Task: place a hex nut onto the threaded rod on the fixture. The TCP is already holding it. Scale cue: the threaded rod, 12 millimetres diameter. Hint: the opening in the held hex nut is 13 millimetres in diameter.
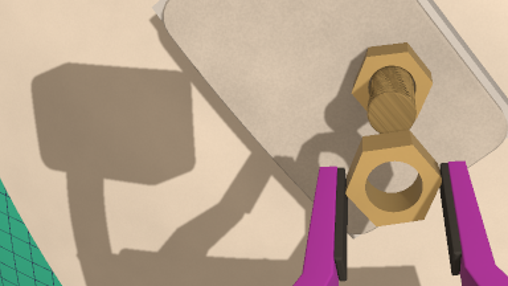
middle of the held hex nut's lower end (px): x=391, y=169
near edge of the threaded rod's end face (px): x=391, y=92
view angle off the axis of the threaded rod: 22.8°

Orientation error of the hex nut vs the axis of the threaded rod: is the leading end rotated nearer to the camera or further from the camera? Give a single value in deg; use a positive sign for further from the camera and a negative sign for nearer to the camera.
4.6

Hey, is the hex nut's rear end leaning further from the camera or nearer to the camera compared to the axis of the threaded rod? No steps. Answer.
nearer
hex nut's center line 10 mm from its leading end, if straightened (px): x=391, y=189
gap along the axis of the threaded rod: 2.4 mm
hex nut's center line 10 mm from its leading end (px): x=394, y=186
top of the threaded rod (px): x=391, y=115

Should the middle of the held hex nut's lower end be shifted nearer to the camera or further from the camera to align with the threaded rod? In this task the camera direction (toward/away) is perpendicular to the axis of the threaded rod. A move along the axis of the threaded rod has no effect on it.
nearer

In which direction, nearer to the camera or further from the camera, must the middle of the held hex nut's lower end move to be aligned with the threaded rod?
nearer
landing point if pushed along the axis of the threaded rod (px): x=391, y=164
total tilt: 5.4°
